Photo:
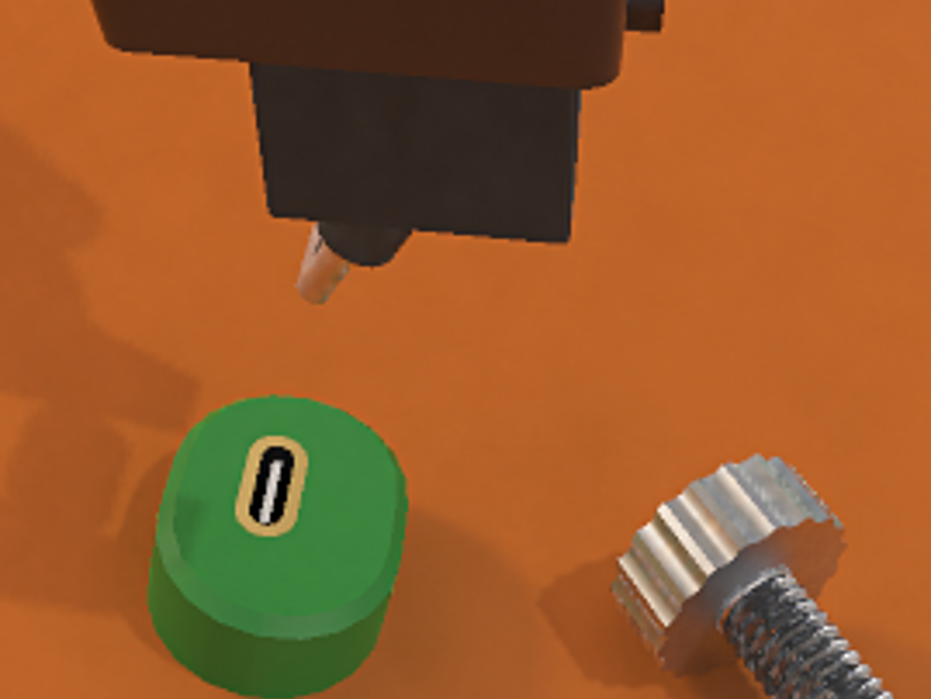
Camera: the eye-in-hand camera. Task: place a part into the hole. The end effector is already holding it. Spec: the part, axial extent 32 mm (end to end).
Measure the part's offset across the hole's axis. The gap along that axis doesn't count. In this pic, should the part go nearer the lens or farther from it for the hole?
Farther

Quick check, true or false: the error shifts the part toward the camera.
True

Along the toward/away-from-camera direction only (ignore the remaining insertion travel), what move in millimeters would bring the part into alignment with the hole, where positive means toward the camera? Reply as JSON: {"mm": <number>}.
{"mm": -2.5}

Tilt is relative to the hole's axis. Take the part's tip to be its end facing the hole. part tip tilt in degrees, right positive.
-17

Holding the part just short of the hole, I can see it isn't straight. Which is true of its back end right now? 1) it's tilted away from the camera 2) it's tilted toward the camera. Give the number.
2
